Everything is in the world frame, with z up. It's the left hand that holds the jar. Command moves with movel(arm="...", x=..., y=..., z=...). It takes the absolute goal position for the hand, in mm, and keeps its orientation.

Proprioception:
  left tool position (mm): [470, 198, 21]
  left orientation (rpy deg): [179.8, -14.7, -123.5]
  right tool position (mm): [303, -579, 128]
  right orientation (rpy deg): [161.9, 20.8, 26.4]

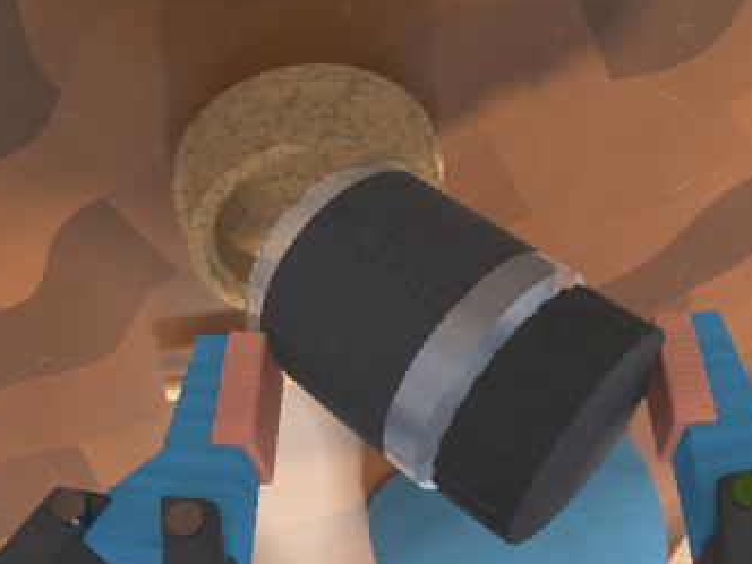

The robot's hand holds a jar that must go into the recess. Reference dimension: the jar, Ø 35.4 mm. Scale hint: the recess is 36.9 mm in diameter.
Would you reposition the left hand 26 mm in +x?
movel(arm="left", x=496, y=198, z=21)
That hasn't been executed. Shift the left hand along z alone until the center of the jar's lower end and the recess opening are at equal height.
movel(arm="left", x=470, y=198, z=8)
